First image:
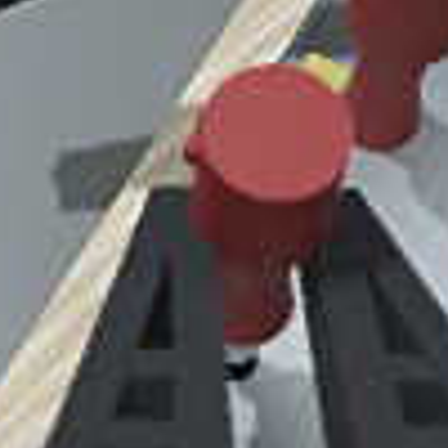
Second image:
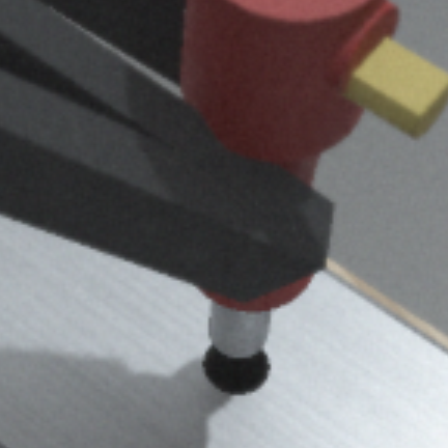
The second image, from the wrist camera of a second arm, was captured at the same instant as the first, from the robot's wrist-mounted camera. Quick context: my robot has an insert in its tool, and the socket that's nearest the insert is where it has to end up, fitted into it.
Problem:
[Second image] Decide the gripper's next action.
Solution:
It's lined up and straight, so push it straight in.
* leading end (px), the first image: (235, 342)
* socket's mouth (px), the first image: (233, 357)
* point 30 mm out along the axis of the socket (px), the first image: (261, 216)
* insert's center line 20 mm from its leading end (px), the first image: (253, 250)
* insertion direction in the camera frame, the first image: [-0.01, 0.42, 0.91]
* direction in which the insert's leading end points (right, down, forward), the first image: [-0.01, 0.42, 0.91]
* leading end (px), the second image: (237, 332)
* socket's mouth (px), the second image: (236, 365)
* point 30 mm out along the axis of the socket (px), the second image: (273, 108)
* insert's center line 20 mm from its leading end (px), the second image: (261, 163)
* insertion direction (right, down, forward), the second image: [0.04, 0.60, 0.80]
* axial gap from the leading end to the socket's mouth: 4 mm
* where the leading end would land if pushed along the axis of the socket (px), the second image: (233, 363)
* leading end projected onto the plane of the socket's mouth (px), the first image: (231, 359)
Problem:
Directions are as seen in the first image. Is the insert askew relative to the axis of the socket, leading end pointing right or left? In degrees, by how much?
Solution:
0 degrees
